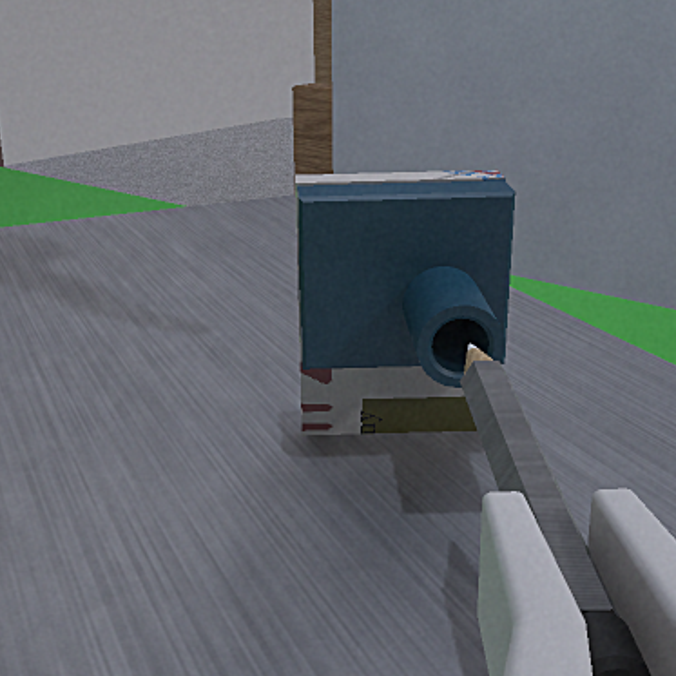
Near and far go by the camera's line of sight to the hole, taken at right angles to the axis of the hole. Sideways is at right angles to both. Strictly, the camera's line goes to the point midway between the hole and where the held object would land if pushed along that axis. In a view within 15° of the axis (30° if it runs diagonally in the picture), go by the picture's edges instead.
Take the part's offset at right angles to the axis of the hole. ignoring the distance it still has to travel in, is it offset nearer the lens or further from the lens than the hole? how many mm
nearer the lens, 4.2 mm
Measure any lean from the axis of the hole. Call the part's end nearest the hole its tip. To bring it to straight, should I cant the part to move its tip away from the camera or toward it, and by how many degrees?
Tip away from the camera, 2.6°
